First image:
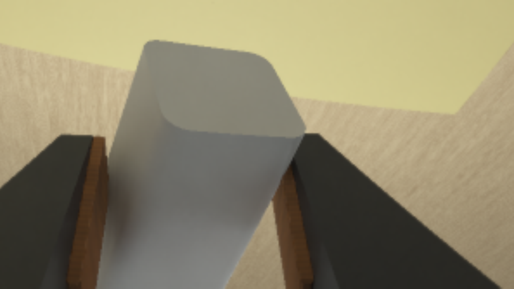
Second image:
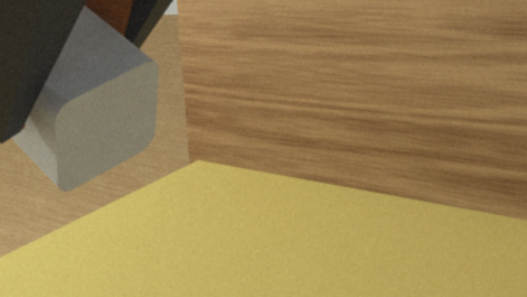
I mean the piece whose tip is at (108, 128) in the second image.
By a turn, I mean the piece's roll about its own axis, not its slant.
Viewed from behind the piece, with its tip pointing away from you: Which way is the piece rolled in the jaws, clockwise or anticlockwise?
clockwise
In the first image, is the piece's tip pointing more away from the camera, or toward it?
toward
